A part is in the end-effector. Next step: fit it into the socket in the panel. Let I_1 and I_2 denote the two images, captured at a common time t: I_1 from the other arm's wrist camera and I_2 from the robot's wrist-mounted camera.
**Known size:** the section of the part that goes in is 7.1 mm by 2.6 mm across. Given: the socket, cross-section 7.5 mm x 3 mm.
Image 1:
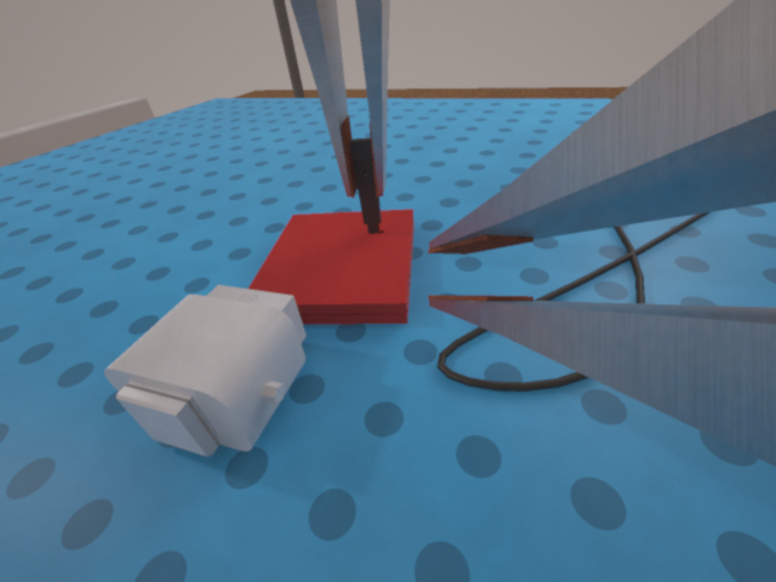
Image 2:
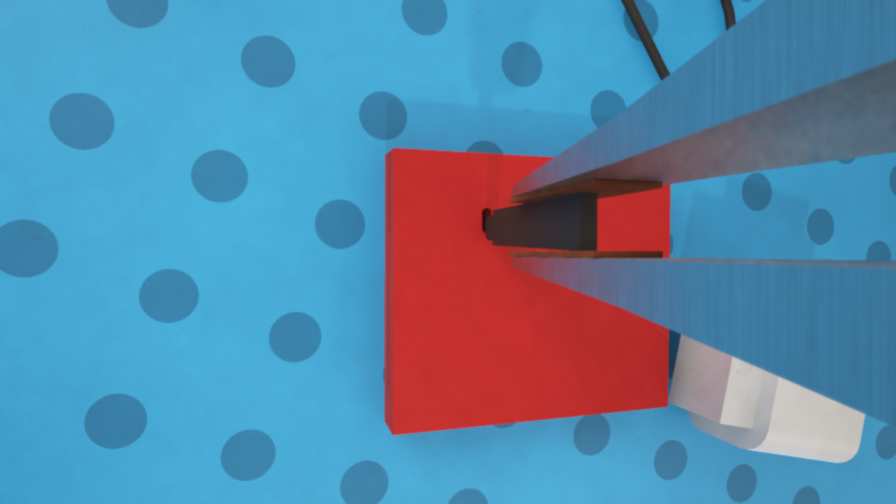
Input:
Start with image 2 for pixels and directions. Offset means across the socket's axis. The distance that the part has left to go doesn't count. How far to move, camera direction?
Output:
0.6 mm toward the camera.

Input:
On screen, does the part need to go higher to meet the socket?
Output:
Yes

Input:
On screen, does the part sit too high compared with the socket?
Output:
No
